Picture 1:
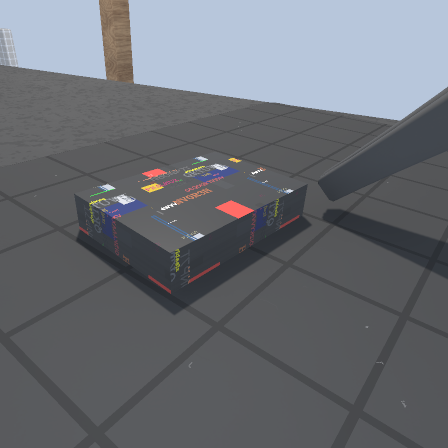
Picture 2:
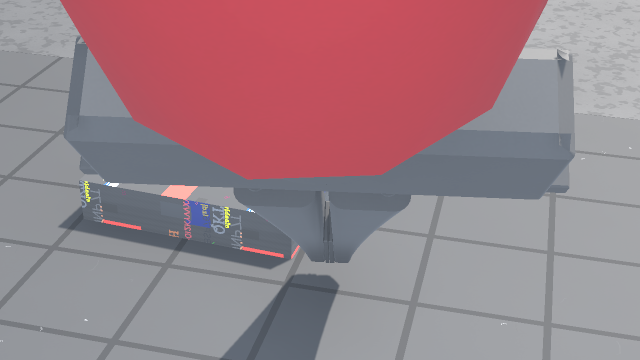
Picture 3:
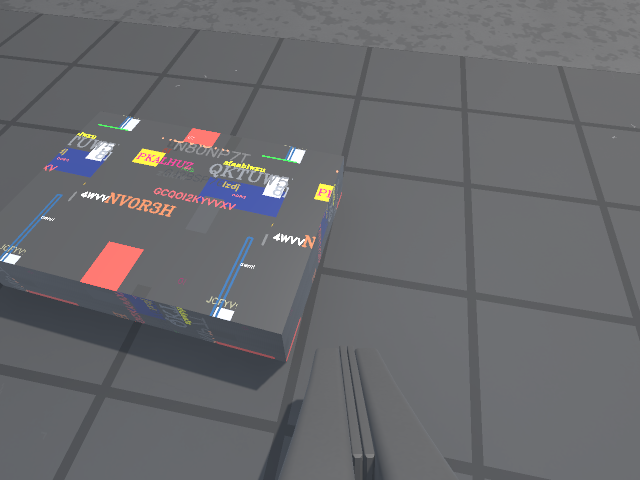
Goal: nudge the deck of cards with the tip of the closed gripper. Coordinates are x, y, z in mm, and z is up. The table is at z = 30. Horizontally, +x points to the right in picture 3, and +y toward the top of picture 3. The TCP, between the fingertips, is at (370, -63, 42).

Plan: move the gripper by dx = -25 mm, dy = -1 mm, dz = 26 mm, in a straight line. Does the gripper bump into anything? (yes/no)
no
